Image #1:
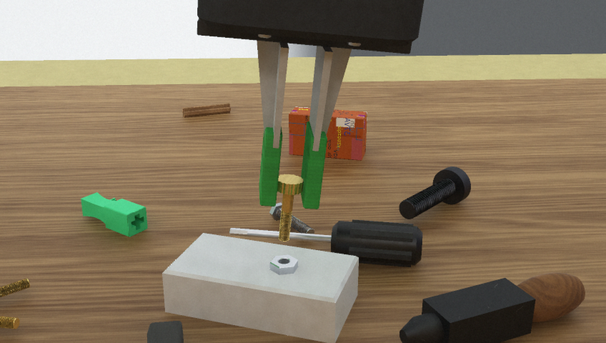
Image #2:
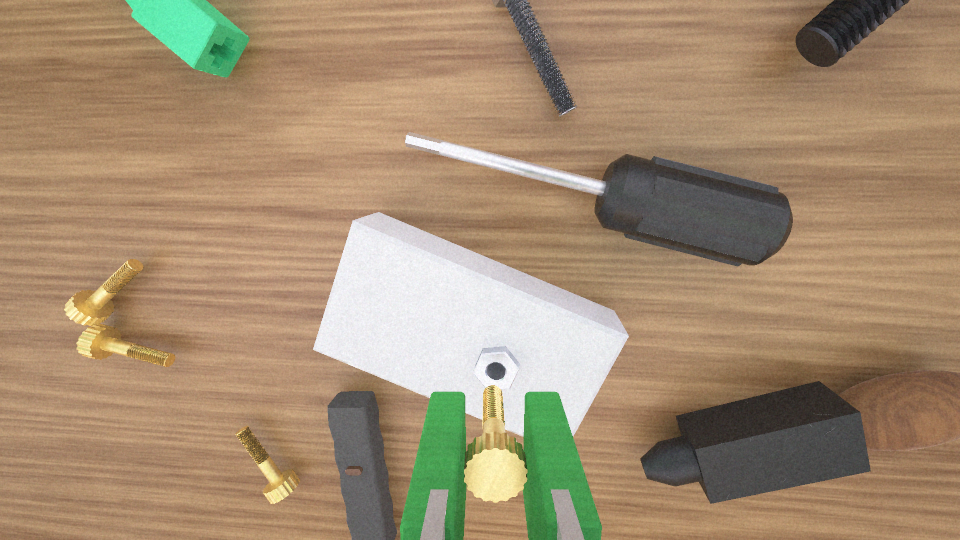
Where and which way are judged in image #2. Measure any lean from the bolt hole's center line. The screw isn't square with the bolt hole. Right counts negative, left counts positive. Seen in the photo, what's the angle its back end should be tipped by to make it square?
6°
